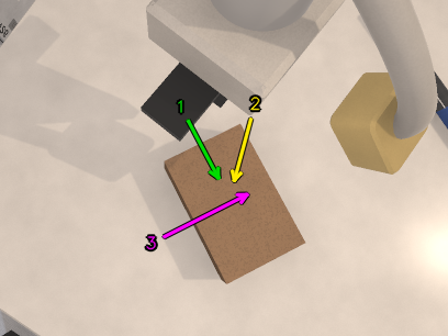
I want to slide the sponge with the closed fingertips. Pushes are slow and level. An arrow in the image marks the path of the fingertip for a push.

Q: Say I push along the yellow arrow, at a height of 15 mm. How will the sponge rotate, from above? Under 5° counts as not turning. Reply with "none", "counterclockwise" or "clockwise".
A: counterclockwise
